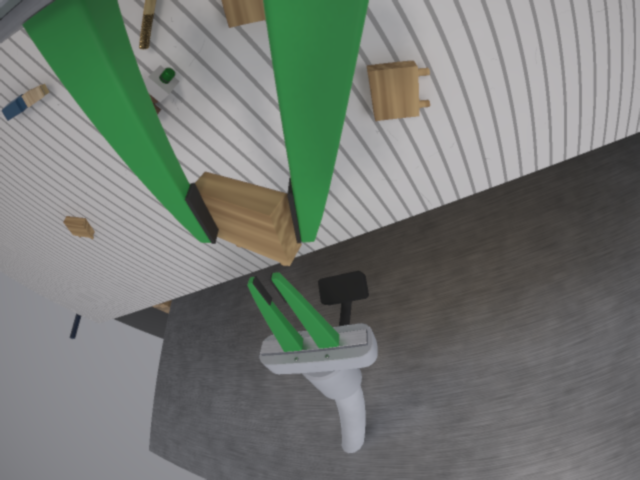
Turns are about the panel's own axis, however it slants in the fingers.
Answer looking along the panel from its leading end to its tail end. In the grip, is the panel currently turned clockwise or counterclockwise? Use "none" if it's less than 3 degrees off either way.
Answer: counterclockwise
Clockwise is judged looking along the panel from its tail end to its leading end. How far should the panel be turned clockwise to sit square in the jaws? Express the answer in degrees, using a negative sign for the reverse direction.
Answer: -25
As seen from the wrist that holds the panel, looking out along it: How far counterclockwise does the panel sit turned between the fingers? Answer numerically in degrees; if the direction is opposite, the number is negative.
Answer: -25
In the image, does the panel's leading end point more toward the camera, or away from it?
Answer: away
